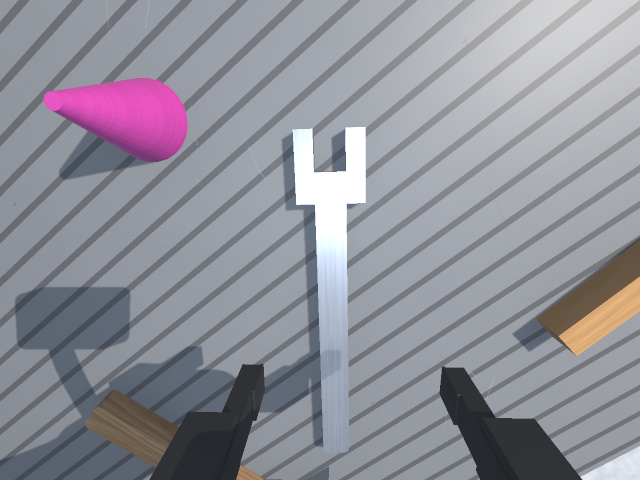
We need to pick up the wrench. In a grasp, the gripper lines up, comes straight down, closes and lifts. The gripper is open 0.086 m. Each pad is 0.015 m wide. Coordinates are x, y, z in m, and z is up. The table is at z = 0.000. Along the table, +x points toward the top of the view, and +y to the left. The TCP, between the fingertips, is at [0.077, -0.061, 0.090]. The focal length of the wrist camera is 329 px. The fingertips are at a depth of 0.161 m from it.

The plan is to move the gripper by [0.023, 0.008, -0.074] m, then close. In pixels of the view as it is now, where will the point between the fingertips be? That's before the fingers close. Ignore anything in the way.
[334, 280]

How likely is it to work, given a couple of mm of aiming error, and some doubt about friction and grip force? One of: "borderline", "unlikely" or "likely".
unlikely
